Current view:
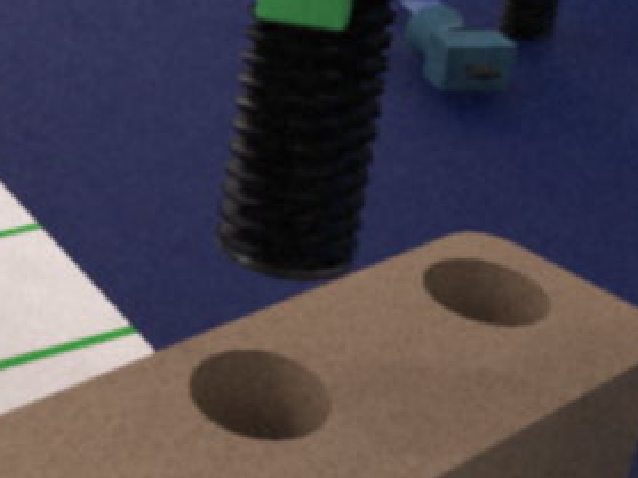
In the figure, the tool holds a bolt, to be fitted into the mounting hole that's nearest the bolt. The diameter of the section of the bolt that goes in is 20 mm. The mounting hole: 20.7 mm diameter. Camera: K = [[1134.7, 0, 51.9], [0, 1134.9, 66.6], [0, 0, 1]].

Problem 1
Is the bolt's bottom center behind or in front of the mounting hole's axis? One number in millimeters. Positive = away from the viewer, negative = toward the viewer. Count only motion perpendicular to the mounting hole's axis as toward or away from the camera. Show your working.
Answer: Bottom at [283, 253], mounting hole at [259, 392]
Gap along the axis ≈ 22.1 mm
Pushed straight in, it lands at [266, 382]
Its miss has a component of 11.6 px away from the viewer
Scale that way ≈ 4.2 px/mm
Offset = 11.6 / 4.2 = 2.8 mm
Answer: 2.8

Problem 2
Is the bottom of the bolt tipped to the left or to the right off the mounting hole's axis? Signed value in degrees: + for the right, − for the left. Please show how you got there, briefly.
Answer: Bottom at [283, 253]
30 mm back along its center line: [315, 46]
If it were straight, that would be at [309, 55]
The difference has a component of 5.1 px to the right
At about 7.74 px/mm, that's 5.1 / 7.74 = 0.7 mm
Its top leans asin(0.7 / 30) = 1° that way, so its bottom points to the left
Answer: -1

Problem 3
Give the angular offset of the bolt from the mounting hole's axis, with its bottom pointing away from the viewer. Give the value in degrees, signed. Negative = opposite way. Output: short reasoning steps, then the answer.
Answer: If it were straight, the bolt would be seen about 60° from end-on
It's seen about 68° from end-on
Its top leans 68 - 60 = 8° away from the viewer, so its bottom points toward the viewer
Answer: -8
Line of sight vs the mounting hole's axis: 53 degrees
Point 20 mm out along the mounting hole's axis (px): [275, 275]
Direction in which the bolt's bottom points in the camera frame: [-0.09, 0.96, 0.25]
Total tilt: 8 degrees
